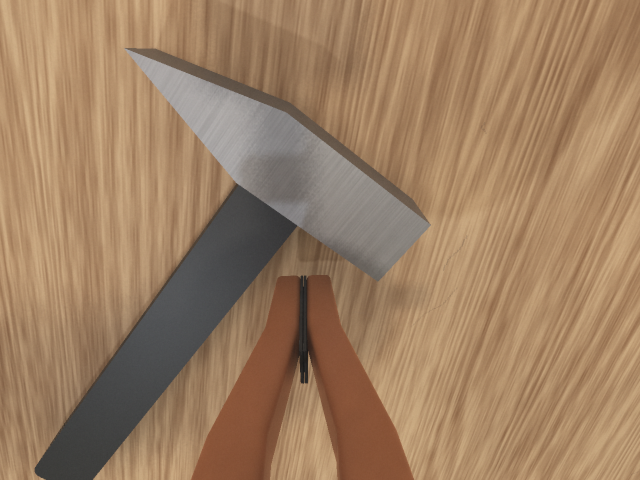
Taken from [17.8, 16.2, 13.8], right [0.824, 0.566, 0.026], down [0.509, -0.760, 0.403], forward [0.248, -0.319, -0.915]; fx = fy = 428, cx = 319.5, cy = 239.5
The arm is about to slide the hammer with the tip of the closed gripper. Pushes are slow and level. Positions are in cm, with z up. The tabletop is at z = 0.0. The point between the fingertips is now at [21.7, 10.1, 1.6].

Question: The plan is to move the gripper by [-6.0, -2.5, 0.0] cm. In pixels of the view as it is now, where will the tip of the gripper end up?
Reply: [100, 256]

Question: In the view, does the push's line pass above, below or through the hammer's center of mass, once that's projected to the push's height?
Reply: Below it

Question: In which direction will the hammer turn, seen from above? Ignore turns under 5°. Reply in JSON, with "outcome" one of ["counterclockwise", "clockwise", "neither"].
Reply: {"outcome": "clockwise"}

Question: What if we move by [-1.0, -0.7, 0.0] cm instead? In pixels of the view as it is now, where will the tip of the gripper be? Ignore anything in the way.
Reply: [266, 290]

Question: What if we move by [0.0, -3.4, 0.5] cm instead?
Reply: [249, 369]

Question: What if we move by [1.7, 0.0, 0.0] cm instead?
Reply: [345, 314]

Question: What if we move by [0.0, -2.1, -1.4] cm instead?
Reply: [274, 310]
